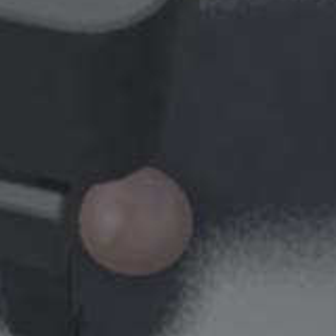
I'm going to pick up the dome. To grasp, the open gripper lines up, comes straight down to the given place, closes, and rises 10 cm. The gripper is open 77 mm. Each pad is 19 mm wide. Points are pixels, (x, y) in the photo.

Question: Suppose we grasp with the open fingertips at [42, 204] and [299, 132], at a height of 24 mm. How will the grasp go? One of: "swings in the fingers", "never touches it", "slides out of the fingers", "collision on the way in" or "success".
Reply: never touches it
